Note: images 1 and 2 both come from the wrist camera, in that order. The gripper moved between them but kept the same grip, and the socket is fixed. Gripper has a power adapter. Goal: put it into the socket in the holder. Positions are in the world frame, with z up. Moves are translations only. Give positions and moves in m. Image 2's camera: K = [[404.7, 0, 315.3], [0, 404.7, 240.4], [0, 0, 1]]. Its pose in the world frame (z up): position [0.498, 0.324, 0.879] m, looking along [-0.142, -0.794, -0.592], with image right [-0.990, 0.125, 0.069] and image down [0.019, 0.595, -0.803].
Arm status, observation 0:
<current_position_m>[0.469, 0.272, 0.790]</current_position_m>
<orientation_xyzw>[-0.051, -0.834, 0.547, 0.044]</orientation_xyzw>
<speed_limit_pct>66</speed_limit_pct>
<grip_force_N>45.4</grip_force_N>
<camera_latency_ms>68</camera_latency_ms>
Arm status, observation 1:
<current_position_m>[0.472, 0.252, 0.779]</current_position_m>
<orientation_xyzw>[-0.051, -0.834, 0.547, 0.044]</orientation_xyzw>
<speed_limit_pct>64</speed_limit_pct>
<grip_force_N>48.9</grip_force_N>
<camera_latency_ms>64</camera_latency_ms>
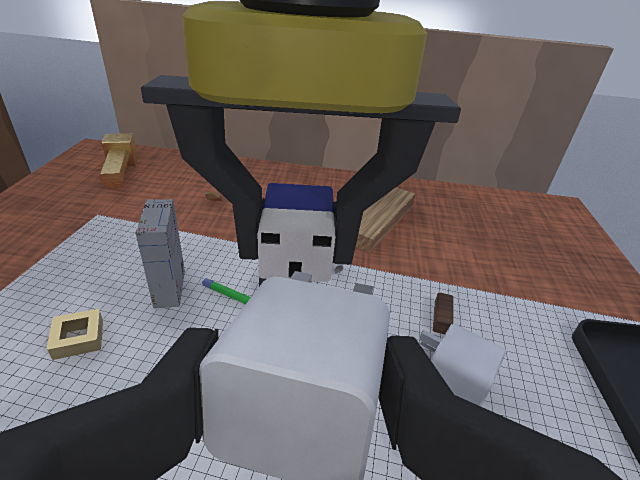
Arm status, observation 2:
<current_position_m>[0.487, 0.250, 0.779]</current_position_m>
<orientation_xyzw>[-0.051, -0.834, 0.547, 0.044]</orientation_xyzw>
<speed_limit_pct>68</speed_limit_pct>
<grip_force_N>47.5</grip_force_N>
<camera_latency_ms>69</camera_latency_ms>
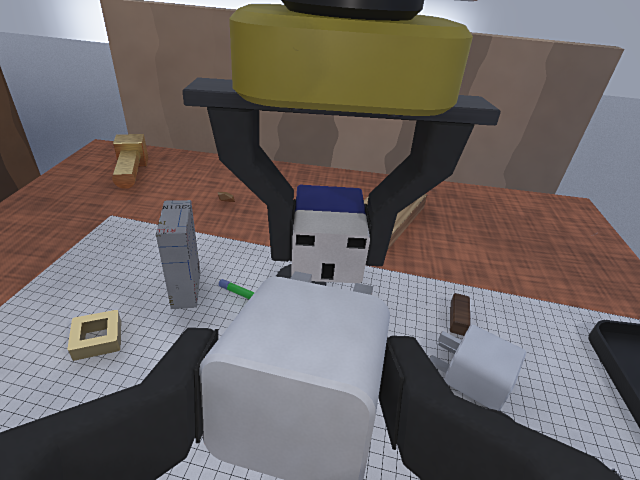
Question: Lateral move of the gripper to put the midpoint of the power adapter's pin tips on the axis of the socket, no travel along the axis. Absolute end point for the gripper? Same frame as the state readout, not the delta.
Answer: [0.486, 0.250, 0.773]
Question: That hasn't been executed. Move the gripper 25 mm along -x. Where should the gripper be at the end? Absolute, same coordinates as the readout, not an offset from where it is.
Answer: [0.462, 0.250, 0.779]
